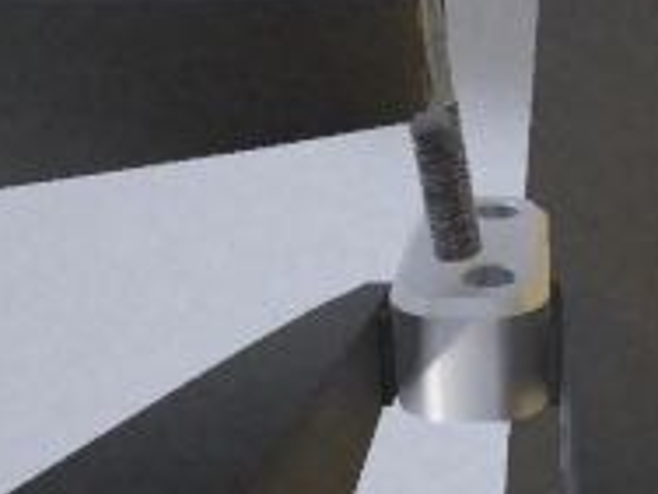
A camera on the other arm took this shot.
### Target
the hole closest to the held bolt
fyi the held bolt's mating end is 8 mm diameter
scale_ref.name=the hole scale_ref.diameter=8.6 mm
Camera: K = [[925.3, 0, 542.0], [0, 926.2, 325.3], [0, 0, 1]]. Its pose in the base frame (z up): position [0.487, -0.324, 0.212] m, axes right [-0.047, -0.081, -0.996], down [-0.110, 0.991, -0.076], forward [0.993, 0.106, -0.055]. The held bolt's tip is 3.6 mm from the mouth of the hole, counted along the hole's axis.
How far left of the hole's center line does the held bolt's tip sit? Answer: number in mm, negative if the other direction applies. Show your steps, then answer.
Tip at [458, 253], hole at [488, 274]
Gap along the axis ≈ 3.6 mm
Pushed straight in, it lands at [459, 274]
Its miss has a component of 28.5 px left
Scale that way ≈ 6.33 px/mm
Offset = 28.5 / 6.33 = 4.5 mm
Answer: 4.5

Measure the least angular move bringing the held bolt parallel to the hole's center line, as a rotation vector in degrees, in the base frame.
[7, -3, 1]

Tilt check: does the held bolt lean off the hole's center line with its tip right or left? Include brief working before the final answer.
Tip at [458, 253]
20 mm back along its center line: [435, 129]
If it were straight, that would be at [453, 127]
The difference has a component of 17.4 px left
At about 6.86 px/mm, that's 17.4 / 6.86 = 2.5 mm
Its back end leans asin(2.5 / 20) = 7° that way, so its tip points right
Answer: right

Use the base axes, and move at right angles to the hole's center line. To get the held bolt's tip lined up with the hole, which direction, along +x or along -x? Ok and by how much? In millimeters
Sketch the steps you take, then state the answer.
Move right ≈ 4.5 mm, along [0.03, -0.11, -0.99]
Move farther from the camera ≈ -0.3 mm, along [0.93, -0.36, 0.07]
x: 4.5 × 0.03 + -0.3 × 0.93 = -0.1 mm
Answer: -x, 0.1 mm

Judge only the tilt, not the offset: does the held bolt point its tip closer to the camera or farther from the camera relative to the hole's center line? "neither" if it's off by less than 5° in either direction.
neither

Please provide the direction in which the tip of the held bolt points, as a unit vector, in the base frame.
[0.37, 0.90, -0.22]

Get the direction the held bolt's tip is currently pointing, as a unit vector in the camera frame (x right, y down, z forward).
[0.13, 0.87, 0.47]

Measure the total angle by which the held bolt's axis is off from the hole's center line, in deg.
7°

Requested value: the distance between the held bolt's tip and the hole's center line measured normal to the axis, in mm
4.5 mm
